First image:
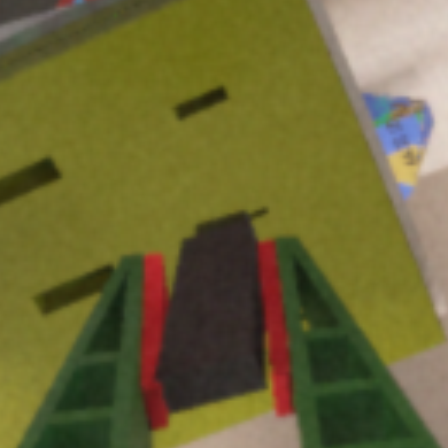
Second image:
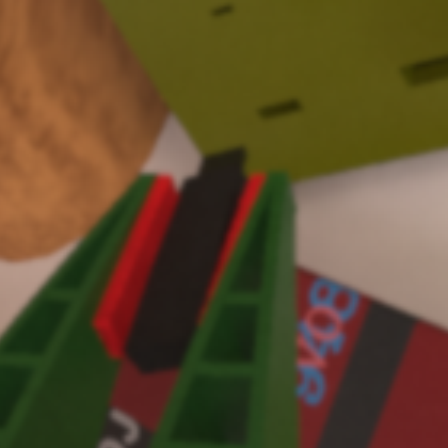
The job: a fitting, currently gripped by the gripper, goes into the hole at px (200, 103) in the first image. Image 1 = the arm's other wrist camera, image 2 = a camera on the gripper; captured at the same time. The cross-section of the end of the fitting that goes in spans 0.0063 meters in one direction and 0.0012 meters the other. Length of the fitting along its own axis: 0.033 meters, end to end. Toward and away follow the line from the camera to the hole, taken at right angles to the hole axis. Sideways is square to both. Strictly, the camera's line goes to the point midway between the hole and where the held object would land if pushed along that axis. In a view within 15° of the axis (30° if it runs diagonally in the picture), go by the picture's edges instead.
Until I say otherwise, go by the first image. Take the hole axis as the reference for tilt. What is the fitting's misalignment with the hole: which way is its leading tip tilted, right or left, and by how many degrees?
Right, 7 degrees

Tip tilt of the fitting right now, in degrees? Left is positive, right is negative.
-7°

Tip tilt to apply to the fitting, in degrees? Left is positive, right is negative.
+7°

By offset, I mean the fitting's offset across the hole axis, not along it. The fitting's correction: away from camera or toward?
Toward the camera.

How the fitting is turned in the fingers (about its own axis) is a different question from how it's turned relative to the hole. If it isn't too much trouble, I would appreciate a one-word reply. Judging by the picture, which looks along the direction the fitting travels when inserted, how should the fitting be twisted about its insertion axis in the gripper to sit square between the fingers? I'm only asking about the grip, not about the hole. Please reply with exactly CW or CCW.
CW
